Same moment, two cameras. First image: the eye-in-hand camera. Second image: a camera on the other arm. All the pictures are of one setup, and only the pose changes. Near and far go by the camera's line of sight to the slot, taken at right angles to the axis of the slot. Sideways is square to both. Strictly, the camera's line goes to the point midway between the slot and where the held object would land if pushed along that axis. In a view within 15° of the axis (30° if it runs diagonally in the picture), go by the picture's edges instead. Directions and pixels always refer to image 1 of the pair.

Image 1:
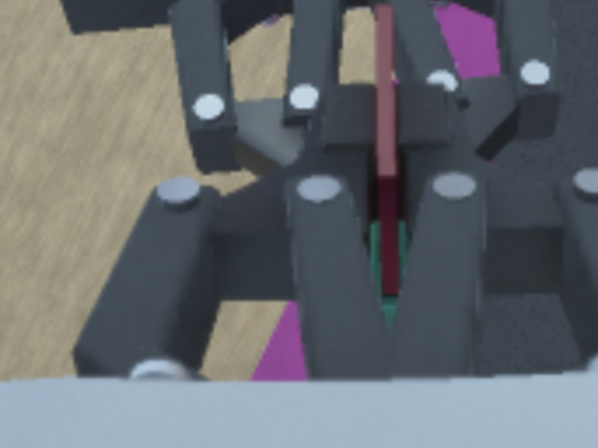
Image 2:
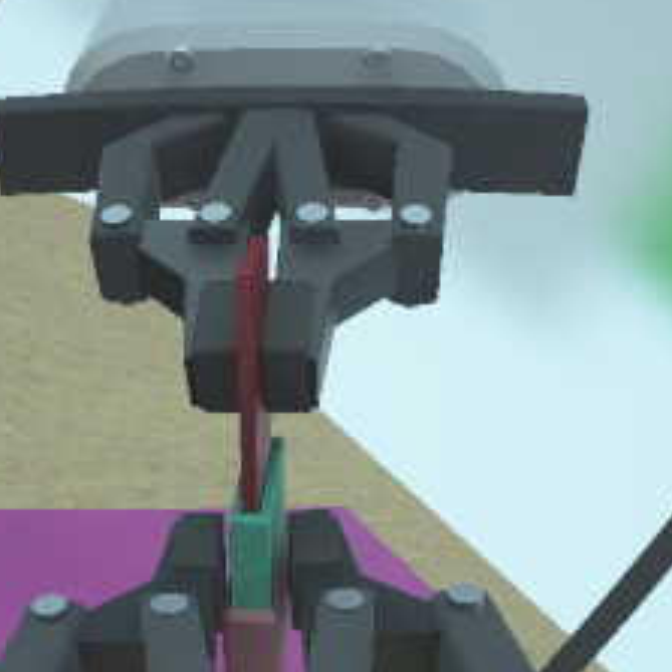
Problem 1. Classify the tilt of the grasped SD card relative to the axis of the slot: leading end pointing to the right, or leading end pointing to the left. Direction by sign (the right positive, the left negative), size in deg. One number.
0.0
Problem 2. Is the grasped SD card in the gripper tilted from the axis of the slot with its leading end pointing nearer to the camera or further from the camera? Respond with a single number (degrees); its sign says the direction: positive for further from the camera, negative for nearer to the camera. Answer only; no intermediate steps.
0.0
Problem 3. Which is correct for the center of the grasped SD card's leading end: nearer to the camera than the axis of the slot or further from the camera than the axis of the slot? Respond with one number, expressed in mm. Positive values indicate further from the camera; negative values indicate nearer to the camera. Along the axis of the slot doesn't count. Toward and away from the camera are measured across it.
0.0
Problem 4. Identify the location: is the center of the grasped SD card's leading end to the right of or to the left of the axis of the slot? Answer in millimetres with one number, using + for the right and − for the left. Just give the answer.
0.0
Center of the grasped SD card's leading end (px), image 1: (388, 216)
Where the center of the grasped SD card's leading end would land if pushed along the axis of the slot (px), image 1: (388, 217)
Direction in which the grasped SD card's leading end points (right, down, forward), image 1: [-0.03, 0.64, 0.77]

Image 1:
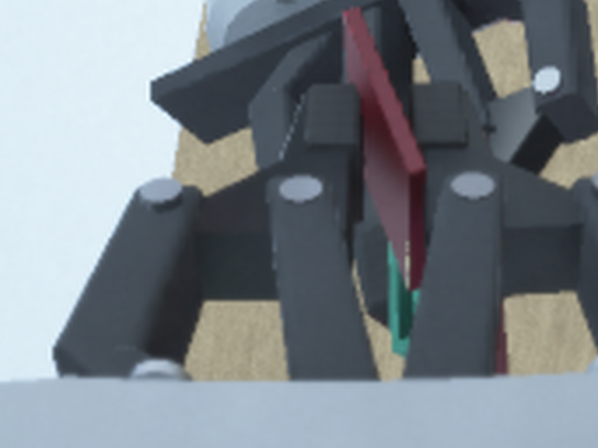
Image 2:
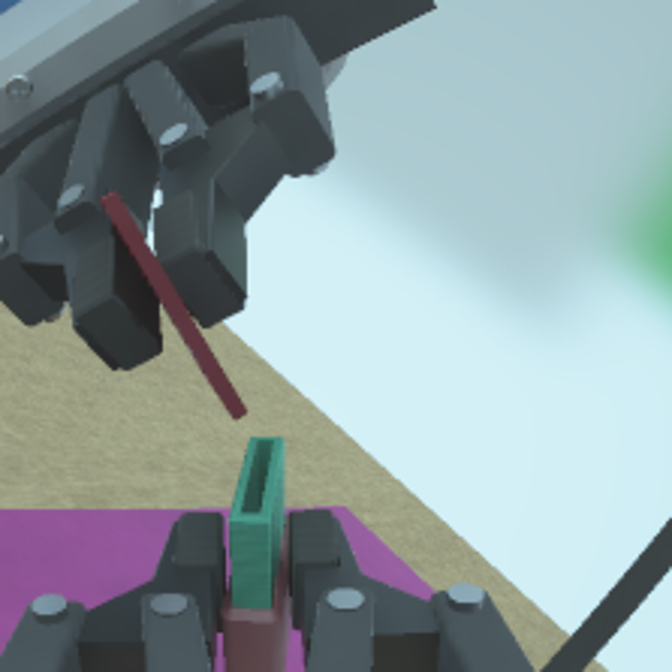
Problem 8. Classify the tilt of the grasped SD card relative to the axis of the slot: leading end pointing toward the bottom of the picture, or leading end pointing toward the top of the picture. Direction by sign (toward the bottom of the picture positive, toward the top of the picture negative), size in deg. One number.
20.3
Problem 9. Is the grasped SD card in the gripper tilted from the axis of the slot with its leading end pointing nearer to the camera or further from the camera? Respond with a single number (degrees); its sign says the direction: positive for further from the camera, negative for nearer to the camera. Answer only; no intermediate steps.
20.4
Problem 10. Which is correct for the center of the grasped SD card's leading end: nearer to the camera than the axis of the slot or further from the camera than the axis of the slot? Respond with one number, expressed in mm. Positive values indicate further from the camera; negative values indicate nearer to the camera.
-1.8
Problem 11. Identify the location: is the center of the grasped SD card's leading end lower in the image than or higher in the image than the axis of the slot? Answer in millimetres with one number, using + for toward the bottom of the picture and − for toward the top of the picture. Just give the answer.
-3.6
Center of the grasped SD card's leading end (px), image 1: (387, 216)
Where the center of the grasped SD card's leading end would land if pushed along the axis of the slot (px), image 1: (427, 248)
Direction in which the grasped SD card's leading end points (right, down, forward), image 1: [-0.03, 0.64, 0.77]

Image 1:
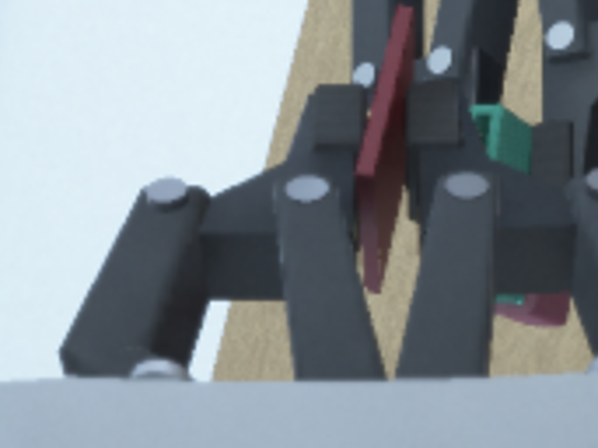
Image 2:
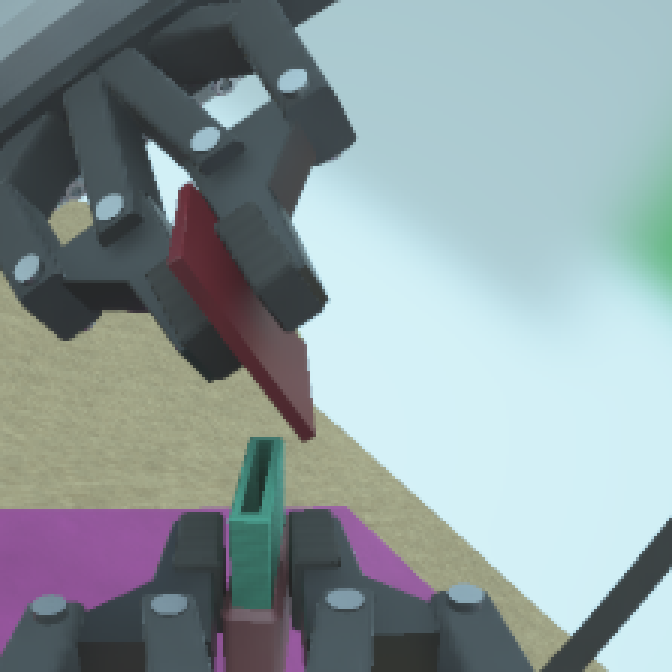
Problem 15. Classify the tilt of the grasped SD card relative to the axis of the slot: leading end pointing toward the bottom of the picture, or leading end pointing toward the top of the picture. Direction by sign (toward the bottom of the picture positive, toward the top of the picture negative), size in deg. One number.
25.8
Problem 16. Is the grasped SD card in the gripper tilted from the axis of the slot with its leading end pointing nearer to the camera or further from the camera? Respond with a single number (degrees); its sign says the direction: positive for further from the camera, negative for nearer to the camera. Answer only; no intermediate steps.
23.2
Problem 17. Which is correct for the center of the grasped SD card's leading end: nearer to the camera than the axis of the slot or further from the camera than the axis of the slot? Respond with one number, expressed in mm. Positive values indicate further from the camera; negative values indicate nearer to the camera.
3.5
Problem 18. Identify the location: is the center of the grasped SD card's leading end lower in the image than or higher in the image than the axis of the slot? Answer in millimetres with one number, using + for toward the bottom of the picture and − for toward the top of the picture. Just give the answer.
8.3
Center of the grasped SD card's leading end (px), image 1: (390, 216)
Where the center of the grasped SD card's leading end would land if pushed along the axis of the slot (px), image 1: (430, 234)
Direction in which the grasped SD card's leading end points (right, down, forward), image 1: [-0.03, 0.64, 0.77]

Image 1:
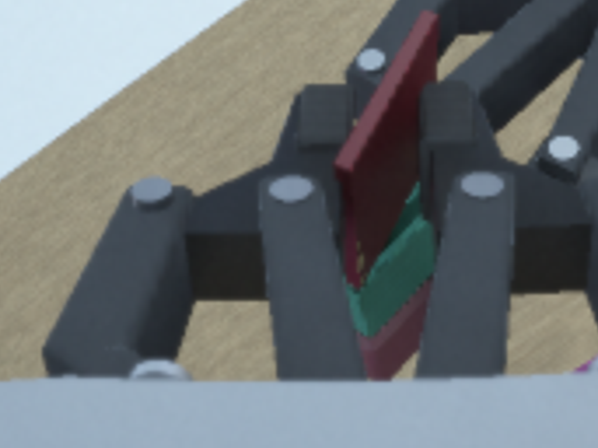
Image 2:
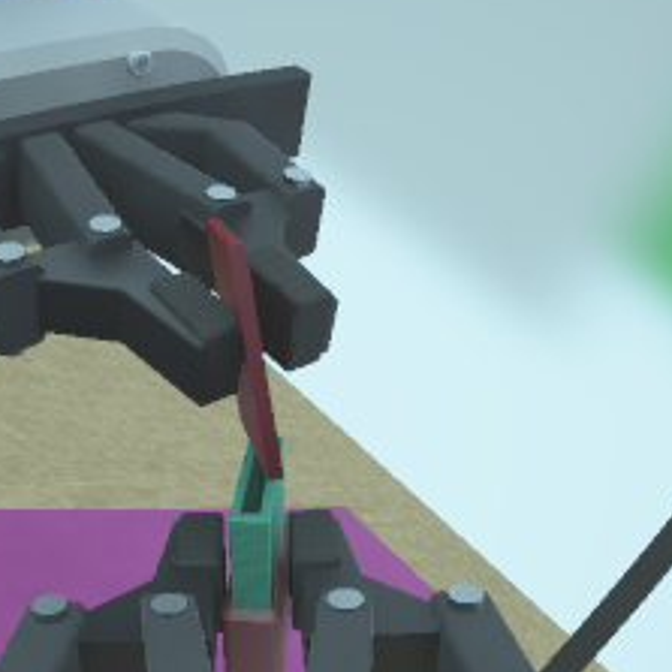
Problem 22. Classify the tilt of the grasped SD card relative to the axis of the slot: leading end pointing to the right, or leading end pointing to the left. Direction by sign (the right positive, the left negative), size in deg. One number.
-5.1
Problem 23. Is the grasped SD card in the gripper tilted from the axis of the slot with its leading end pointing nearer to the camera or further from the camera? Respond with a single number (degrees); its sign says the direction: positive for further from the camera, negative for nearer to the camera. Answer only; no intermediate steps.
6.5
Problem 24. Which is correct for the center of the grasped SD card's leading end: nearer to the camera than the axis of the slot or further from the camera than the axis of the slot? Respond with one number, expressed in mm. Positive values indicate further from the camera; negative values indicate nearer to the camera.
-1.4
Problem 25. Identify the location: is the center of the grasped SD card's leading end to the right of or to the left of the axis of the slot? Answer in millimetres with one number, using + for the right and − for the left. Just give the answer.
-2.0
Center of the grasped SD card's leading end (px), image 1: (391, 216)
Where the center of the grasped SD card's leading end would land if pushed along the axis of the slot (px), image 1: (394, 227)
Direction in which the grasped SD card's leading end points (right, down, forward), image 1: [-0.03, 0.64, 0.77]
